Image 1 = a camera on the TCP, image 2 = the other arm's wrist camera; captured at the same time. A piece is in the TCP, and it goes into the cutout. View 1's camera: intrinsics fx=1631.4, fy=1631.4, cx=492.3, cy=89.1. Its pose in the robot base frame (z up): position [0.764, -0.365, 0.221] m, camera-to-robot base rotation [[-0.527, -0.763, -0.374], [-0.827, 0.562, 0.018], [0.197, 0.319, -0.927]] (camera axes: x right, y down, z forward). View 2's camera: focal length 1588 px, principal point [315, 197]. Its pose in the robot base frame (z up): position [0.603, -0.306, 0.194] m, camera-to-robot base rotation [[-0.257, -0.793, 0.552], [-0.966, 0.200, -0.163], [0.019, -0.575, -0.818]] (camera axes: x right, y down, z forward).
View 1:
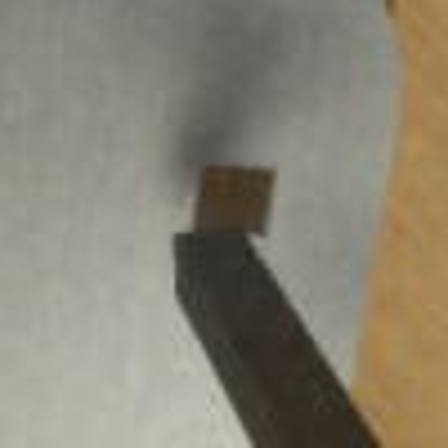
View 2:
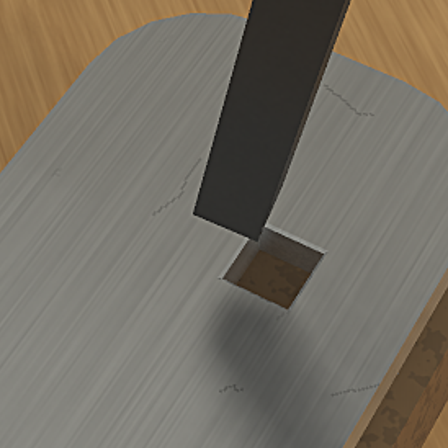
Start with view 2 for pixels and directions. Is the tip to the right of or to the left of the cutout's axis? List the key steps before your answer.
Tip at [237, 200], cutout at [273, 264]
Gap along the axis ≈ 12.9 mm
Pushed straight in, it lands at [240, 265]
Its miss has a component of 33.1 px to the left
Scale that way ≈ 8.76 px/mm
Offset = 33.1 / 8.76 = 3.8 mm
Answer: Left

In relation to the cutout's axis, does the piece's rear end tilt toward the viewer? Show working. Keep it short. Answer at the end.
Tip at [237, 200]
30 mm back along its center line: [289, 42]
If it were straight, that would be at [230, 13]
The difference has a component of 24.7 px toward the viewer
At about 8.24 px/mm, that's 24.7 / 8.24 = 3.0 mm
Its rear end leans asin(3.0 / 30) = 6° that way, so its tip points away from the viewer
Answer: Yes

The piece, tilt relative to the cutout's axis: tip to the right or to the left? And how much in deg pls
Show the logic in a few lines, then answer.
Tip at [237, 200]
30 mm back along its center line: [289, 42]
If it were straight, that would be at [230, 13]
The difference has a component of 57.8 px to the right
At about 10.89 px/mm, that's 57.8 / 10.89 = 5.3 mm
Its rear end leans asin(5.3 / 30) = 10° that way, so its tip points to the left
Answer: Left, 10 deg

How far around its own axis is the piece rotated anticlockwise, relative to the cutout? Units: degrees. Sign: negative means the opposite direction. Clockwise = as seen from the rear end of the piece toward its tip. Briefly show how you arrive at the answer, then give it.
Across its tip, its midline runs from [205, 186] to [269, 214]
Matched to the cutout, that would run from [208, 183] to [267, 218]
So it's rolled about 9° anticlockwise
Answer: 9

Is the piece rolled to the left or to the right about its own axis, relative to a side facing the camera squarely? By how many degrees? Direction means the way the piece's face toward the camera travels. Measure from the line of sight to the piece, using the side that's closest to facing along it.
Left, 6 deg
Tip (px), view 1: [207, 259]
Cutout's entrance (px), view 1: [233, 201]
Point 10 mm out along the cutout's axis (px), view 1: [238, 235]
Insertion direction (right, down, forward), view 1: [-0.20, -0.32, 0.93]
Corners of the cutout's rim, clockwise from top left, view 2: [259, 222], [324, 252], [288, 308], [222, 276]
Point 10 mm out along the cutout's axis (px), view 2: [273, 214]
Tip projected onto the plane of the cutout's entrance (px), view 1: [203, 213]
